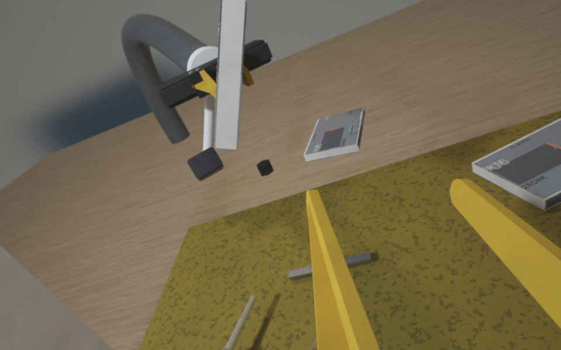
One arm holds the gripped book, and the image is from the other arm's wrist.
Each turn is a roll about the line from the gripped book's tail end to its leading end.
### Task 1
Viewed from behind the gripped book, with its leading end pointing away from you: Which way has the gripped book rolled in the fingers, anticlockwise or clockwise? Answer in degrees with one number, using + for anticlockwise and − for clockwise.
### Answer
30
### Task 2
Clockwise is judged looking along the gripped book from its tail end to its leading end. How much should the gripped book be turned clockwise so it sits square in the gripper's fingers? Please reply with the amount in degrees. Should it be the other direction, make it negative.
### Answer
30
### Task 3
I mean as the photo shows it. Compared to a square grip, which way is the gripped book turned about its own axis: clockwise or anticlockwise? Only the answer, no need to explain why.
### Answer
clockwise
